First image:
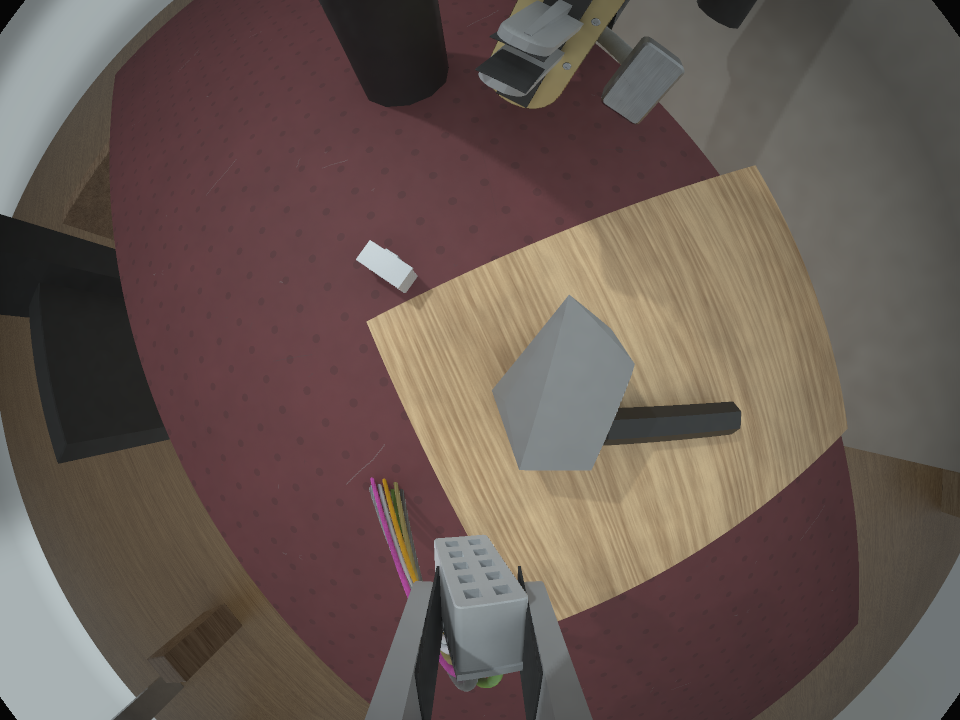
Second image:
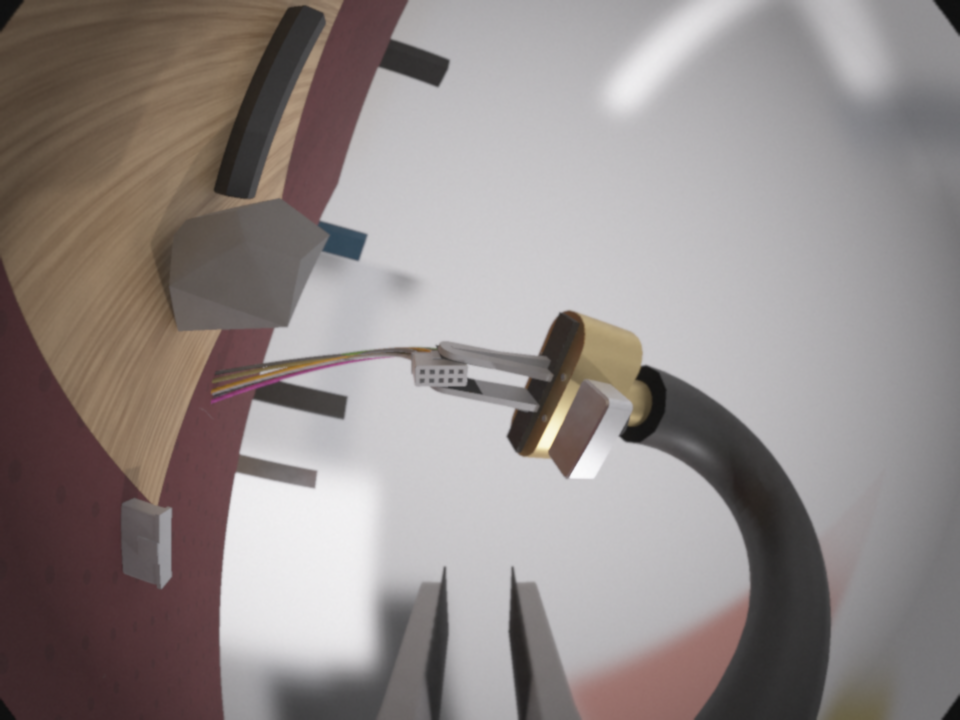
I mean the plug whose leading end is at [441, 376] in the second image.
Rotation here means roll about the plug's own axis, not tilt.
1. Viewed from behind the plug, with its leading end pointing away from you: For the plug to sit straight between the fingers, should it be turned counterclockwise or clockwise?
counterclockwise
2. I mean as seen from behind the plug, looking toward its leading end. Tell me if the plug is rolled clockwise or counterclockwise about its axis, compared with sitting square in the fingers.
clockwise
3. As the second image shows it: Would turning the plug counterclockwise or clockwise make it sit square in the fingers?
clockwise
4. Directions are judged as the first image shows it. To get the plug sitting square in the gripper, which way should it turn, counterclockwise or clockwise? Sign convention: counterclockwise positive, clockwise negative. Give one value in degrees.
-13
